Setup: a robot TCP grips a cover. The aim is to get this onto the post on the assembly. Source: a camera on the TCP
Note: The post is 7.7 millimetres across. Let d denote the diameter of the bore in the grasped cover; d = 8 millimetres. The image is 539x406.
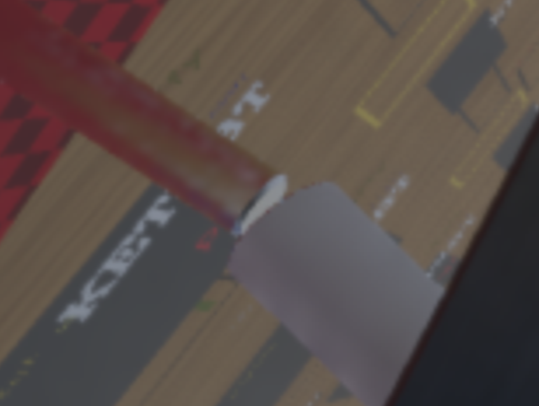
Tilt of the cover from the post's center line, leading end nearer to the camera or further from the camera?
Further
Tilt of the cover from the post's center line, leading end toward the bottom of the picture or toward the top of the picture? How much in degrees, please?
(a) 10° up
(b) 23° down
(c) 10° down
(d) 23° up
a
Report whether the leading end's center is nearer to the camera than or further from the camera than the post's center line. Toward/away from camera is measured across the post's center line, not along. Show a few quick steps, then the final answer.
Leading end at (283, 227), post at (263, 208)
Gap along the axis ≈ 3.2 mm
Pushed straight on, it lands at (255, 208)
Its miss has a component of 5.9 px nearer to the camera
Scale that way ≈ 2.62 px/mm
Offset = 5.9 / 2.62 = 2.3 mm
So: Nearer
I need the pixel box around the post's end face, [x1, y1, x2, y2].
[240, 181, 286, 234]
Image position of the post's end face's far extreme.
(270, 212)
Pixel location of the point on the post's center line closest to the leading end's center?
(290, 225)
